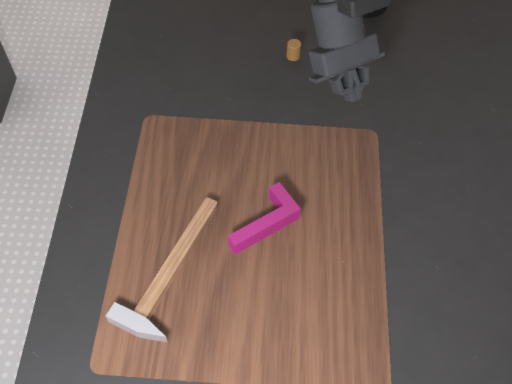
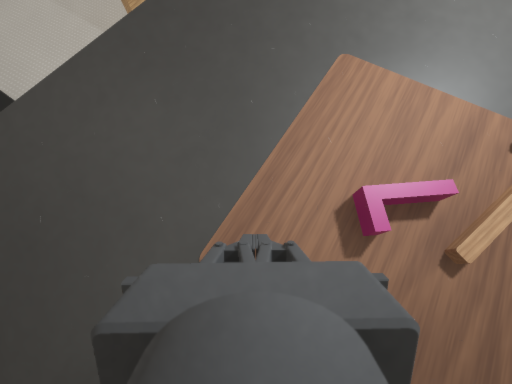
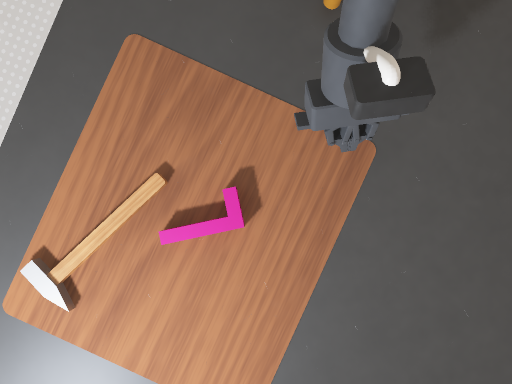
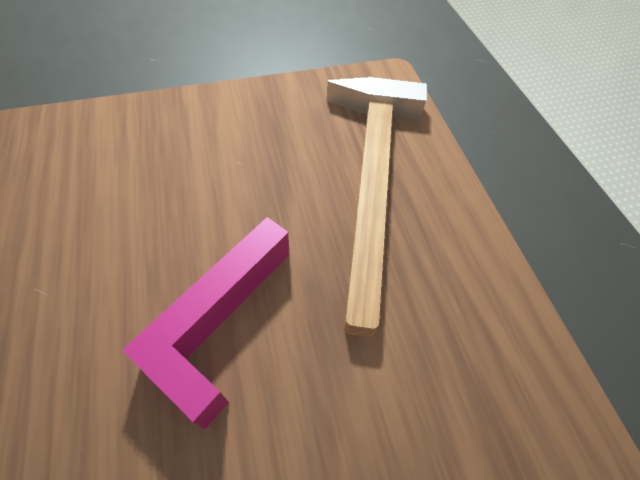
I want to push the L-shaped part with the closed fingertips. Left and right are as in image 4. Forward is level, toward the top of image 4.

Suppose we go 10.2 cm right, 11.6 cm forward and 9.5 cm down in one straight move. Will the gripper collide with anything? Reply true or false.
false
